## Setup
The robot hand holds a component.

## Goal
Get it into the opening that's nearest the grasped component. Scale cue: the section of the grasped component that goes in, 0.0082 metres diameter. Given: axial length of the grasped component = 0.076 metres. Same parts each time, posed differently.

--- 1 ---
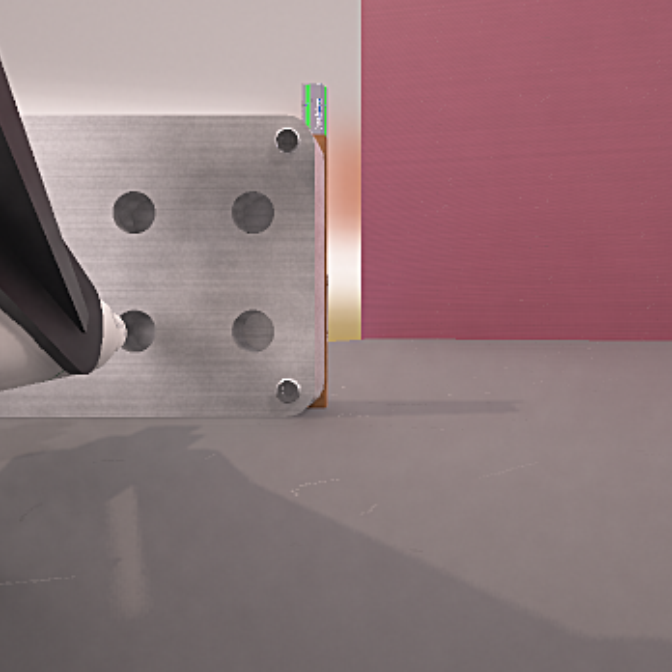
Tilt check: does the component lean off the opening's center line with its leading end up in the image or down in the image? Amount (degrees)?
down, 1°
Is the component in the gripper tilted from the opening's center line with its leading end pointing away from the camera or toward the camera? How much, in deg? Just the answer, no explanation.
0°
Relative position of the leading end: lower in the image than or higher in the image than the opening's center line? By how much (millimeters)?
0.0 mm
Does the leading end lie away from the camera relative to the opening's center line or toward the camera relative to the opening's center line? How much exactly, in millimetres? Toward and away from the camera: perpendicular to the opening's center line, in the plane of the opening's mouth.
toward, 0.1 mm
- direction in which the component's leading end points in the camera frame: [0.00, 0.00, 1.00]

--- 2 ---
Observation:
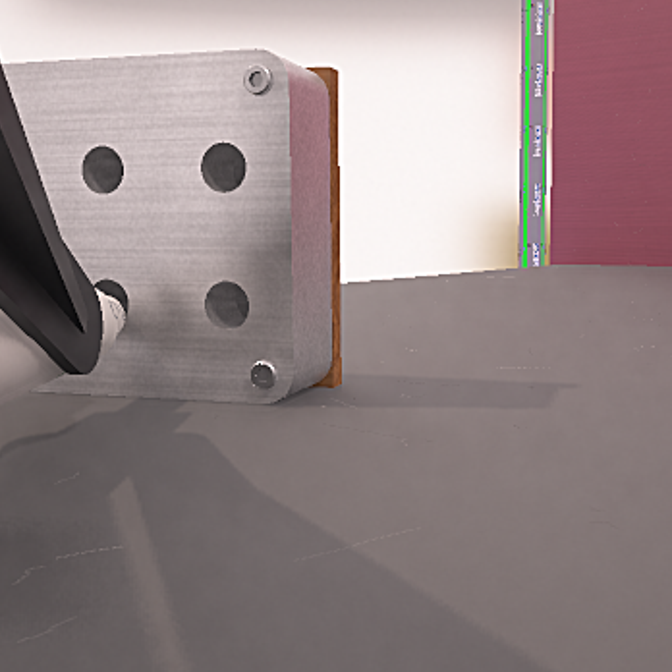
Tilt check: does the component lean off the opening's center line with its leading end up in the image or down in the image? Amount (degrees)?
up, 2°
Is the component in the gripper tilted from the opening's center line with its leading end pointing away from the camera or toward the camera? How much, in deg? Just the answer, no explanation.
away, 15°
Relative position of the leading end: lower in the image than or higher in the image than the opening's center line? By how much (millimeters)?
lower, 2.5 mm
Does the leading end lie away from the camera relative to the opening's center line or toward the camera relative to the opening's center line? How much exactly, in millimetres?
away, 0.5 mm
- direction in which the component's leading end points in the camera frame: [0.00, -0.11, 0.99]

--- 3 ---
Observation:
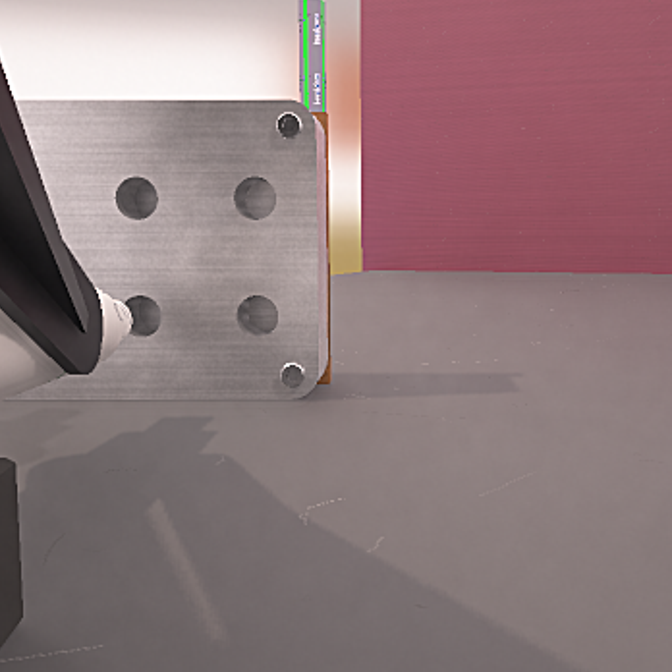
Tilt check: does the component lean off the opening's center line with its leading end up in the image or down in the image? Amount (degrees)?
down, 2°
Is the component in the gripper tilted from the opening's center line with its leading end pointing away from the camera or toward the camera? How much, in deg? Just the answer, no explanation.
toward, 1°
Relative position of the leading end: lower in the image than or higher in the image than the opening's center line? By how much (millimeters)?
higher, 0.9 mm
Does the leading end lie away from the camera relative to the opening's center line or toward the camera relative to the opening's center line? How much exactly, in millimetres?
toward, 1.1 mm
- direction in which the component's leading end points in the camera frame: [0.03, -0.08, 1.00]

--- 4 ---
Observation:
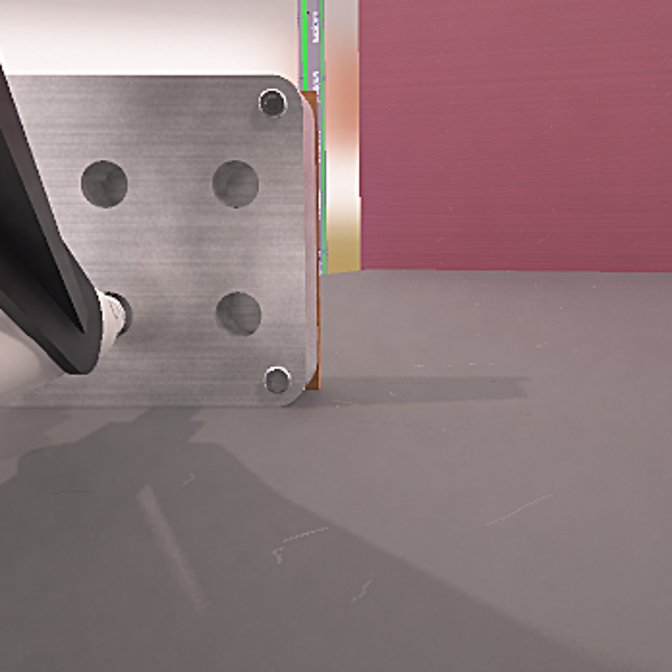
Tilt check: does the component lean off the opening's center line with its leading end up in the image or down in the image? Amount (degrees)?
0°
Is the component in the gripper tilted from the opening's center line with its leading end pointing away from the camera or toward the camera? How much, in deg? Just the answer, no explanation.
0°
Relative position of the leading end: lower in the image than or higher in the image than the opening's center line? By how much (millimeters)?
0.0 mm
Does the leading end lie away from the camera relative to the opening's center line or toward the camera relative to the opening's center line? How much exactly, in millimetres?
0.0 mm
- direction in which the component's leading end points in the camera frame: [0.00, -0.11, 0.99]
